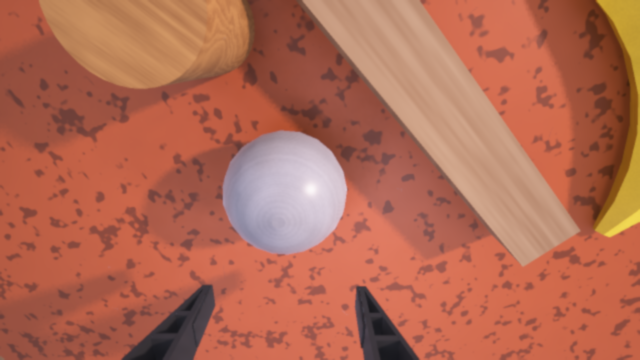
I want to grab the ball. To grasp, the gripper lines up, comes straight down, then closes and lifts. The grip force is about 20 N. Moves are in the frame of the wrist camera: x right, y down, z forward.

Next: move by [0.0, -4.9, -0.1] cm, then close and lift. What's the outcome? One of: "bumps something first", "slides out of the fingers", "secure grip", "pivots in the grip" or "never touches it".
secure grip
